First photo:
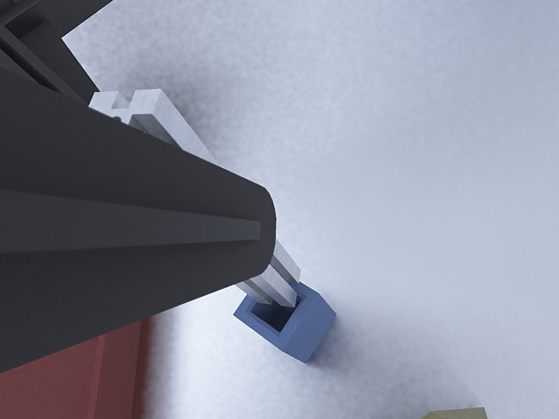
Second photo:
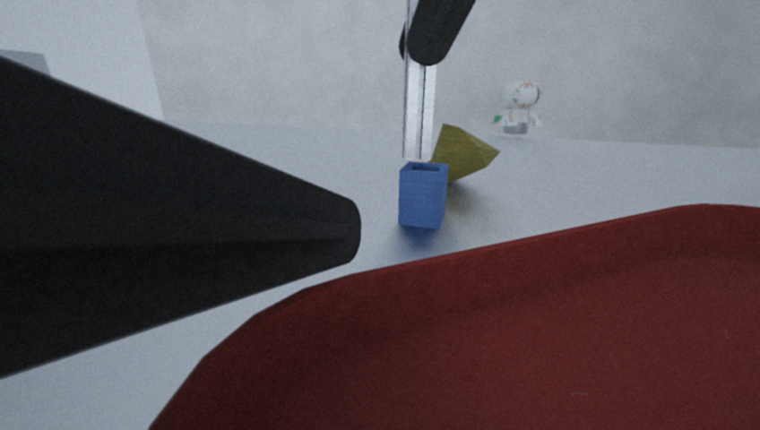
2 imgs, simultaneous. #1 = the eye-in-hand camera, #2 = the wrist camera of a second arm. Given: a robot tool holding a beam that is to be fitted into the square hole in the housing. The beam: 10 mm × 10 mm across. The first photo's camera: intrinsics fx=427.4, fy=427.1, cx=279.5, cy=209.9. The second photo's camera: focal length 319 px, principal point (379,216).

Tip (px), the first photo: (279,286)
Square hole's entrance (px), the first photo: (274,304)
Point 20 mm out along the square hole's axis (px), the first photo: (246,281)
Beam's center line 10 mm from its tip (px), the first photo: (268,275)
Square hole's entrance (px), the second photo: (425,167)
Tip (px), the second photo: (414,158)
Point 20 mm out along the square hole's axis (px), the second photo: (428,116)
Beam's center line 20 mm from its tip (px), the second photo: (417,106)
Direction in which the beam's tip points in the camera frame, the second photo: [-0.01, 0.94, 0.34]
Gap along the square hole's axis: 3.5 mm
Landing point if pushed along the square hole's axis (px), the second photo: (414,166)
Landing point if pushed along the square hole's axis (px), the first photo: (283,290)
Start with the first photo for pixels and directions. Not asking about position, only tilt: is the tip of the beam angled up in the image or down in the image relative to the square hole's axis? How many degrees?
1° up
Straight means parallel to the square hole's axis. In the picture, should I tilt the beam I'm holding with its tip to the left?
No
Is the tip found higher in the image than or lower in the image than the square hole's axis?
Higher
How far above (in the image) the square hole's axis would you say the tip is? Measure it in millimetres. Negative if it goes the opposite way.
3.6
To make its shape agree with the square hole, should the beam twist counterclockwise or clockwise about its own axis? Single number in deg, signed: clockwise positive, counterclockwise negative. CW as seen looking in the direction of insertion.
25
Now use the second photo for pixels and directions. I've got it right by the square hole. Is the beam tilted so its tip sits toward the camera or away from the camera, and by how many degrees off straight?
Tip toward the camera, 3°
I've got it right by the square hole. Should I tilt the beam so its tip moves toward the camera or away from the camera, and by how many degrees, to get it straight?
Tip away from the camera, 3°
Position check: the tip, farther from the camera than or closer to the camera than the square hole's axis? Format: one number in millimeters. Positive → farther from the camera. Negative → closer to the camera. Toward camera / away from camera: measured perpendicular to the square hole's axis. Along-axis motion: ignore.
0.7
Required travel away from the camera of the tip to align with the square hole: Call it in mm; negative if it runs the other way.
-0.7
